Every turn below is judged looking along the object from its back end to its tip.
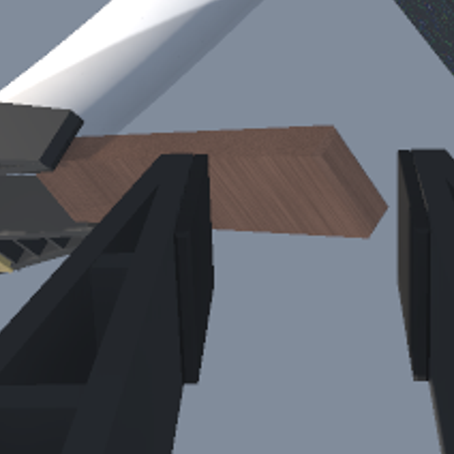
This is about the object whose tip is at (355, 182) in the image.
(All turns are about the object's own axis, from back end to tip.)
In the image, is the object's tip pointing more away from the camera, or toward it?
Toward

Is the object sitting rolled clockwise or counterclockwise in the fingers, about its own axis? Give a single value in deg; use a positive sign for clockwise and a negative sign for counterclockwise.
-11
